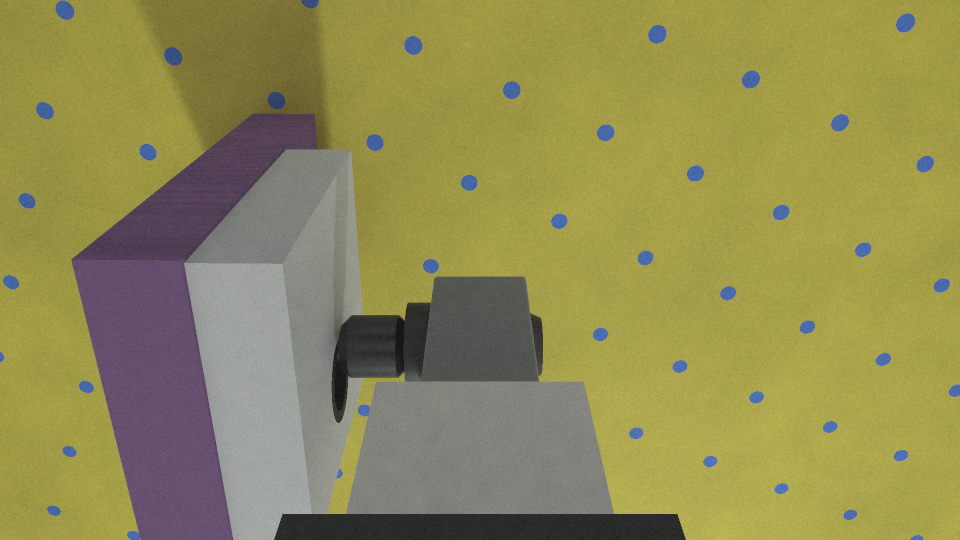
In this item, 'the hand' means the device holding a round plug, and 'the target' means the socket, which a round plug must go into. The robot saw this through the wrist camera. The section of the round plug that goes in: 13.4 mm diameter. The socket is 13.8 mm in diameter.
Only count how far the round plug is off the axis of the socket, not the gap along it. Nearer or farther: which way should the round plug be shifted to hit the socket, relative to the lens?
Farther
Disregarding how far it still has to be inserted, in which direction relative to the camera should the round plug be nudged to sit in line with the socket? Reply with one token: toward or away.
away
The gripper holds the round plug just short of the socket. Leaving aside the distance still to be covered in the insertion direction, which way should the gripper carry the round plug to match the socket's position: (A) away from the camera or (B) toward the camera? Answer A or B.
A
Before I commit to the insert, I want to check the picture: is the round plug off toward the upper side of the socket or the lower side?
It's off toward the upper side in the picture.
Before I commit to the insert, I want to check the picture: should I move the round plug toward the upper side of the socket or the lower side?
Move it toward the lower side in the picture.
